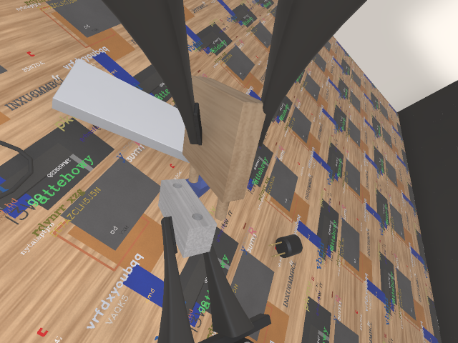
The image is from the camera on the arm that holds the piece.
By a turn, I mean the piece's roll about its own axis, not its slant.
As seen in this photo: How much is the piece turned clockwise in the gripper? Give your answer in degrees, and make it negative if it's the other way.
-30.2
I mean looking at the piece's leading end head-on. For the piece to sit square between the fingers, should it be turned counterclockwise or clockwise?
Counterclockwise
